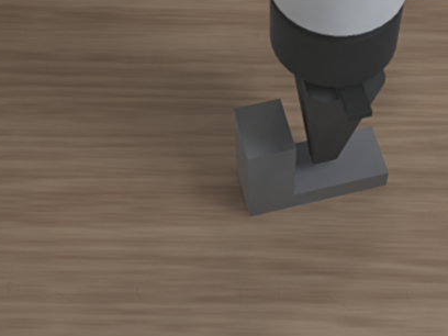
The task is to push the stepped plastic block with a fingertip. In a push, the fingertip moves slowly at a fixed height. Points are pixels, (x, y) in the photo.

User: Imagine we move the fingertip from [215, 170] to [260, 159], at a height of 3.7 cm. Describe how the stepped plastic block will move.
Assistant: It slides along with almost no turn.
